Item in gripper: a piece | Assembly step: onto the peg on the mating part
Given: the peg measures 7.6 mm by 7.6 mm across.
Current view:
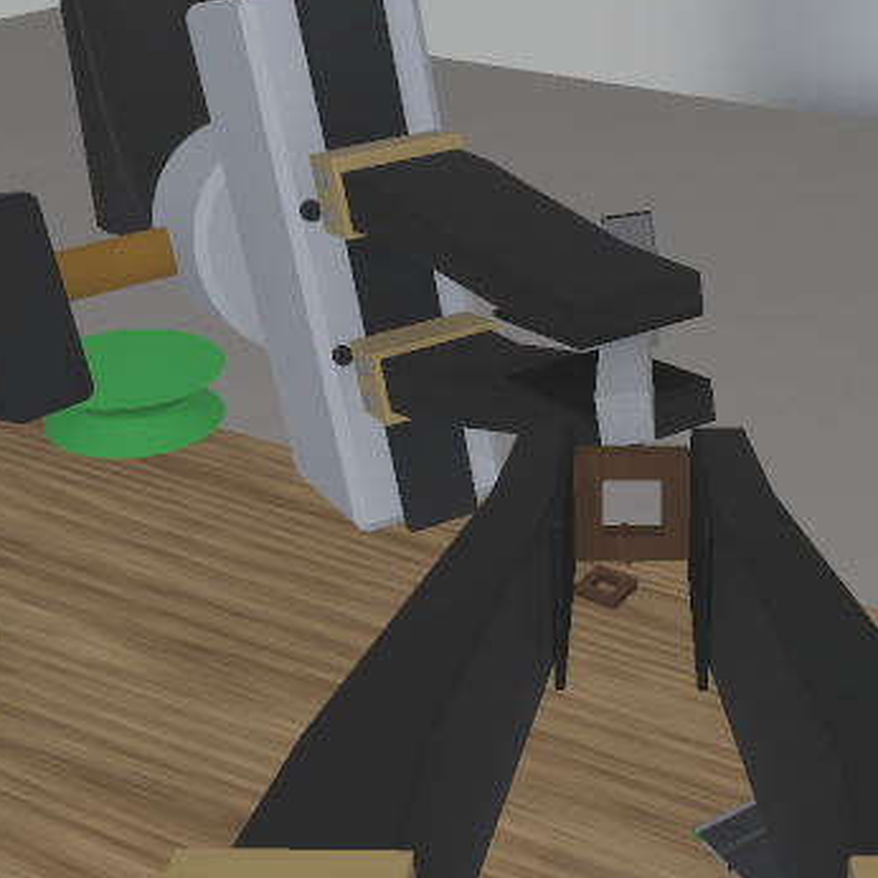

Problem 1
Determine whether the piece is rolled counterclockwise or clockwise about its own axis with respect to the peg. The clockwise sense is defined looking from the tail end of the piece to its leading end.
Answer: Clockwise

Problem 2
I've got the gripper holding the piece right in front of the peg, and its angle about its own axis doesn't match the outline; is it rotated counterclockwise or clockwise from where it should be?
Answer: It's rotated 7° clockwise from where it should be.

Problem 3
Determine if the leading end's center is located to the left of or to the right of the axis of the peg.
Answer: Right

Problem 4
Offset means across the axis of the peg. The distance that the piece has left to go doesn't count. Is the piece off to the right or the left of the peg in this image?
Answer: The right

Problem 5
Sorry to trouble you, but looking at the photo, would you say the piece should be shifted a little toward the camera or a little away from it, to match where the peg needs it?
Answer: toward

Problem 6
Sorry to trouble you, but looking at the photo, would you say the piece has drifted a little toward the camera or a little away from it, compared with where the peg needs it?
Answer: away

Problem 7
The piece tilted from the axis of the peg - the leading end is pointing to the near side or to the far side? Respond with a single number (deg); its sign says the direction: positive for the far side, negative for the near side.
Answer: 0

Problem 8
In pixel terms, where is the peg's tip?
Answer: (625, 419)

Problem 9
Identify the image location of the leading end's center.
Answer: (631, 498)

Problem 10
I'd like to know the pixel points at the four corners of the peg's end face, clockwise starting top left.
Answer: (595, 397), (648, 391), (654, 441), (602, 447)

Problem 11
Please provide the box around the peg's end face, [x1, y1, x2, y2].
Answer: [595, 391, 654, 447]

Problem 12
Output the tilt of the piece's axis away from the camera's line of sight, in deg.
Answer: 22

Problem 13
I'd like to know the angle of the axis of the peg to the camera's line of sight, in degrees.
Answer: 19

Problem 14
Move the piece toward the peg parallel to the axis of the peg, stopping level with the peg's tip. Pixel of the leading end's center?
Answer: (631, 495)

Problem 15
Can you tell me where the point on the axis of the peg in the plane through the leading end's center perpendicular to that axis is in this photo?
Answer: (625, 422)
